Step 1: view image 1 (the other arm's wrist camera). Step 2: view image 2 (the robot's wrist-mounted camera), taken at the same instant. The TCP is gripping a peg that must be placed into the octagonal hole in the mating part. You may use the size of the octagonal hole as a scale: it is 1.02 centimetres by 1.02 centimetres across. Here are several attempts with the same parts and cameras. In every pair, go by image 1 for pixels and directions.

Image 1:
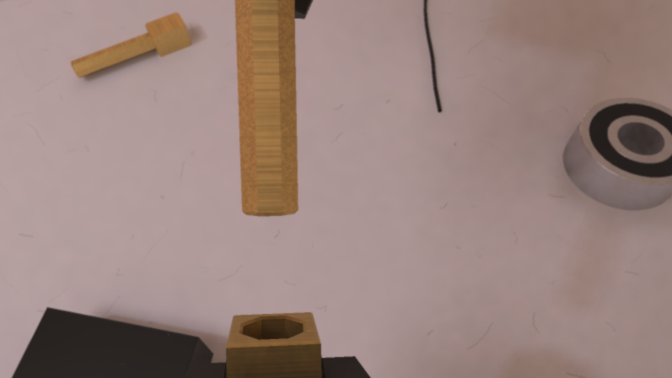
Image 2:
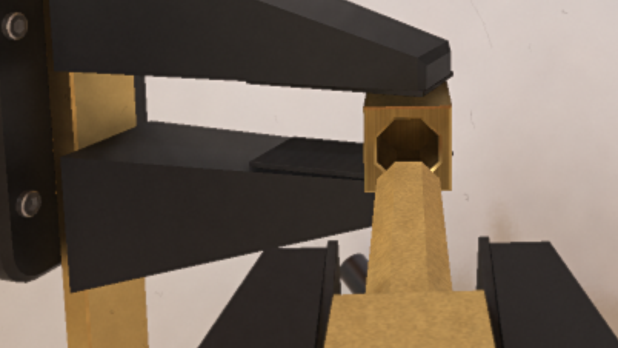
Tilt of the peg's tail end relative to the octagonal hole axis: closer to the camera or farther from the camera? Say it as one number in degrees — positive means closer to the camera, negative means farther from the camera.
0
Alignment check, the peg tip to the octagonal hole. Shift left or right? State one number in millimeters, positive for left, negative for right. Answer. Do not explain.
0
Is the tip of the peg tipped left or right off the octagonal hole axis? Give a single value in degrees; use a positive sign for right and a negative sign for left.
0
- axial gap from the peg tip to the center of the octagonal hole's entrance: 19 mm

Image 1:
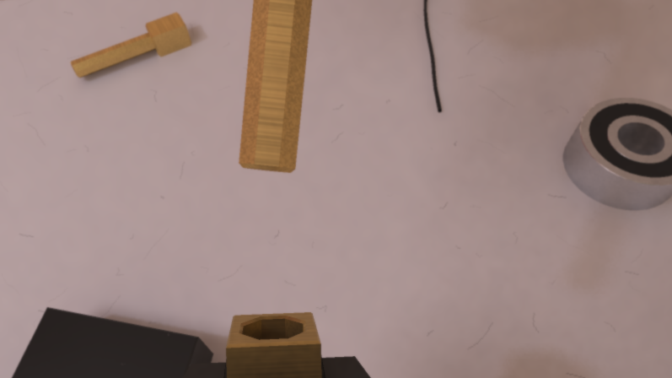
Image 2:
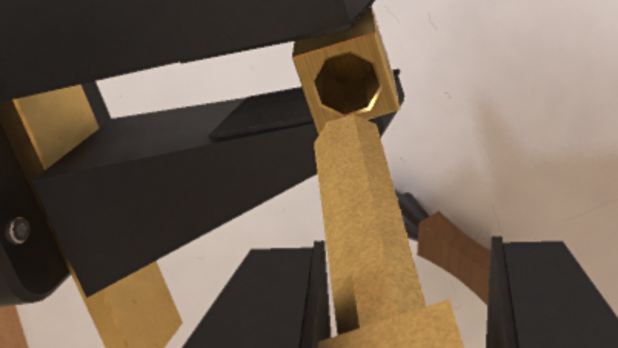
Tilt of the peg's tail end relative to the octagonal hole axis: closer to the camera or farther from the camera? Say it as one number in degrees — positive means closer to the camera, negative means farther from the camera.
-3
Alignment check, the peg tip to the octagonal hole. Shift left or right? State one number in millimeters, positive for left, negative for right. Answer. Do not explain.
0
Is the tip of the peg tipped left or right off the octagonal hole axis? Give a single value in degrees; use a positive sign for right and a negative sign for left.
-7
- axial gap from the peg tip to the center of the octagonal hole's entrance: 26 mm

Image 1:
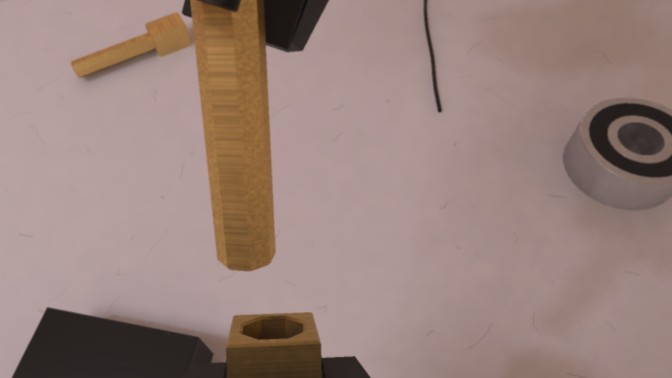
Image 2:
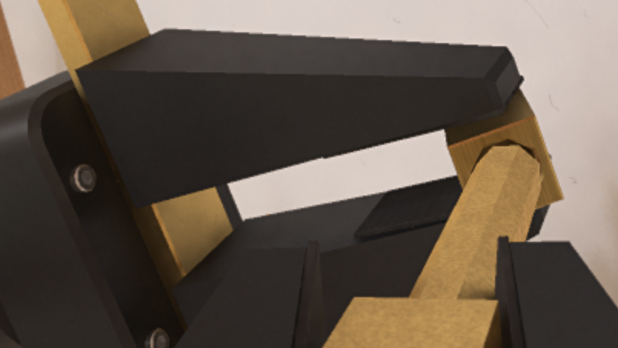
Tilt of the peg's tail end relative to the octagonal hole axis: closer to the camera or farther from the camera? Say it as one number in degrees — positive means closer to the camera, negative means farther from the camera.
16
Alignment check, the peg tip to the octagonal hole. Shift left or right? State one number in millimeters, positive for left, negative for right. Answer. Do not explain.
-4
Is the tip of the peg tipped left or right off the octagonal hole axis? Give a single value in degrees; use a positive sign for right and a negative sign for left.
2
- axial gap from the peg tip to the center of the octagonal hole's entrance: 12 mm
